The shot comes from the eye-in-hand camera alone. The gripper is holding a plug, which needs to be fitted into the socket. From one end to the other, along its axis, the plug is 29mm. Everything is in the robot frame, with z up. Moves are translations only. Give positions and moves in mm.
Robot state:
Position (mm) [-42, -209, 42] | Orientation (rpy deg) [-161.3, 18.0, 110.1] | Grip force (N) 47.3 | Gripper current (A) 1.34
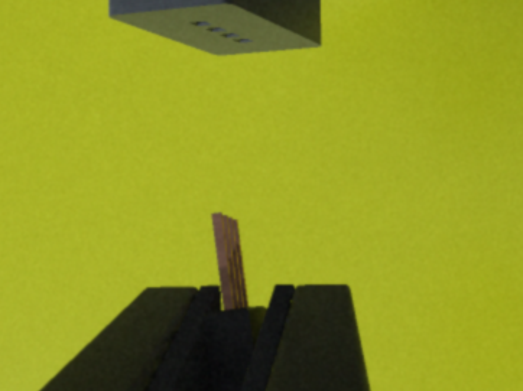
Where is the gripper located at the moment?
[-42, -209, 42]
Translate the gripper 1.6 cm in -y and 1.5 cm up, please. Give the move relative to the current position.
[0, -16, 15]
